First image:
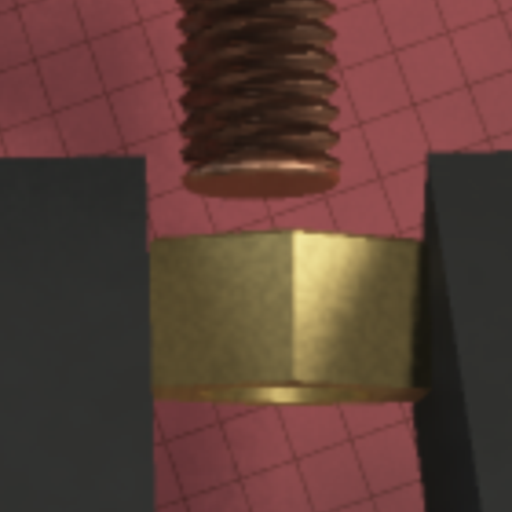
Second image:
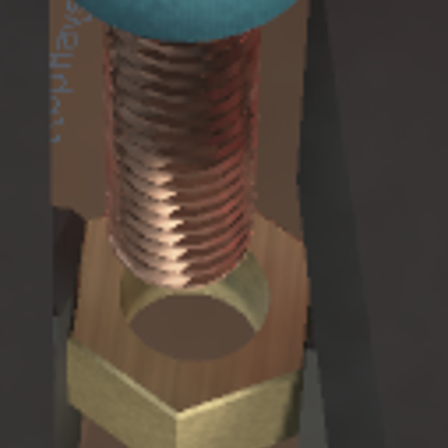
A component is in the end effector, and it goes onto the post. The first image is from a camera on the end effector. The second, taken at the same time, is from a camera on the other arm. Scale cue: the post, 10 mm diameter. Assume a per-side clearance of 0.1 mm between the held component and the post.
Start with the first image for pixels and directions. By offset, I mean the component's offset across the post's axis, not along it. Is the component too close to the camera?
Yes.

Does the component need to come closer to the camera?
No.

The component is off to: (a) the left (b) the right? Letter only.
b

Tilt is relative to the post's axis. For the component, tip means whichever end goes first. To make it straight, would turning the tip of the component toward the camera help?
No

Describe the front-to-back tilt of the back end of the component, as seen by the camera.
Leaning away from the camera
